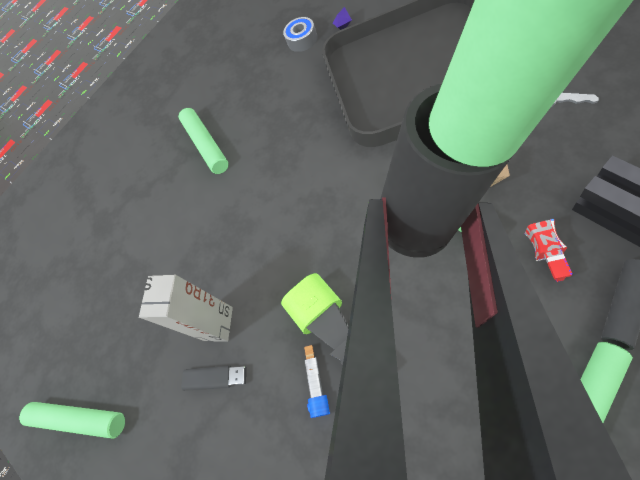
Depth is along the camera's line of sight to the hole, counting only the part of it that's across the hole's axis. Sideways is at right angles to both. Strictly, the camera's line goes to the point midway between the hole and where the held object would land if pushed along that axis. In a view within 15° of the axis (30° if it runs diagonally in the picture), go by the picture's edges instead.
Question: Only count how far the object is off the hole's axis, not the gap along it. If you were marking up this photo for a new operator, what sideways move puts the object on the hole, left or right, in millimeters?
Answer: Left, 2.5 mm
